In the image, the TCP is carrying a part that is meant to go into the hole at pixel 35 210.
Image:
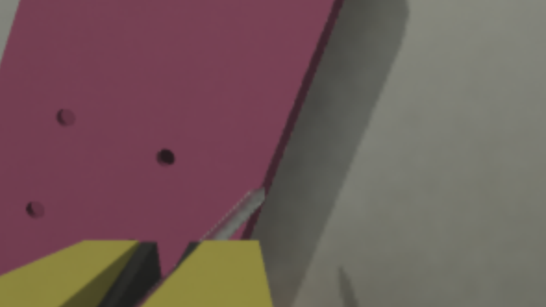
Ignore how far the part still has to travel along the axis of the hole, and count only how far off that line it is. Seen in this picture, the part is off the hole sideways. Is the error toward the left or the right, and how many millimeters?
Toward the right, 36.6 mm
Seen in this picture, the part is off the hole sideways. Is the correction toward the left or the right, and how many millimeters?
Toward the left, 36.6 mm
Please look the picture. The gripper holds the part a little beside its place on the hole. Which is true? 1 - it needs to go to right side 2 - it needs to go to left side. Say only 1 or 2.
2
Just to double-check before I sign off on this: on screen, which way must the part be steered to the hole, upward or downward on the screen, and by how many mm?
Downward, 5.1 mm
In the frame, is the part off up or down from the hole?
up
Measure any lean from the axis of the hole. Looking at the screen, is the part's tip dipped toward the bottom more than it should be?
No
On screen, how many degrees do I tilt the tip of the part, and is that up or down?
1.5°, down
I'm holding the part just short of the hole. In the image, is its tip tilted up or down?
Up
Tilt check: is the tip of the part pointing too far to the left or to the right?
right
